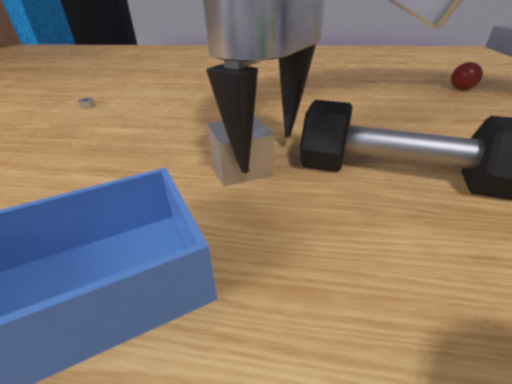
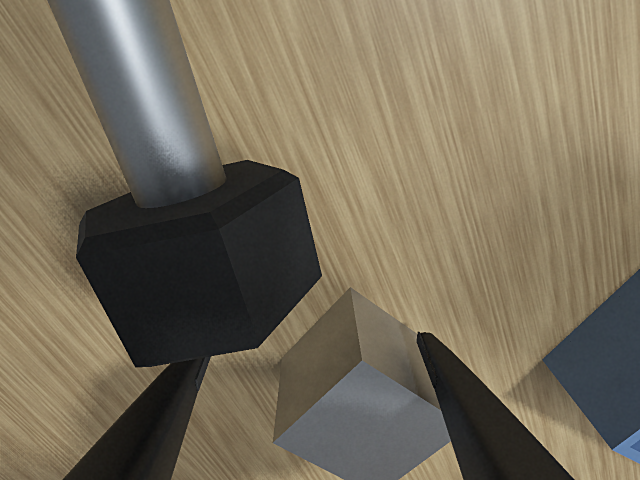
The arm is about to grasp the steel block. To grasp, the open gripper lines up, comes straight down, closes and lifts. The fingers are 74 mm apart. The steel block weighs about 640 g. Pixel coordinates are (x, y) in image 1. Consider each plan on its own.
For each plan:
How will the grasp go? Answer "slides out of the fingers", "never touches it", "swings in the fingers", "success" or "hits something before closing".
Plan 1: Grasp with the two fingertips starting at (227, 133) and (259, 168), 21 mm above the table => success
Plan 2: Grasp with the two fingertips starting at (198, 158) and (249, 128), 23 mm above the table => slides out of the fingers
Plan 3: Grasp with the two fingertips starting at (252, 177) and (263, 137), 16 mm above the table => slides out of the fingers
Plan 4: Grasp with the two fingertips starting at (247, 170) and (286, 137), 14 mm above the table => slides out of the fingers
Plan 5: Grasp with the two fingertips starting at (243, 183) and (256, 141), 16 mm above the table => hits something before closing
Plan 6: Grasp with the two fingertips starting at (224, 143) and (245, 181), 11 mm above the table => success
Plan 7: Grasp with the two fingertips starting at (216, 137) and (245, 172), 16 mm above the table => success
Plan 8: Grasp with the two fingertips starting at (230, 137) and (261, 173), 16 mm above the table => success
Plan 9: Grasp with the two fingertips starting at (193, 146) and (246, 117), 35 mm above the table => slides out of the fingers
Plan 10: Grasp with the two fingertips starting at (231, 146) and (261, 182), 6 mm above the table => success
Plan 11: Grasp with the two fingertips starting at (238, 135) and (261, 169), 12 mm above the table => success
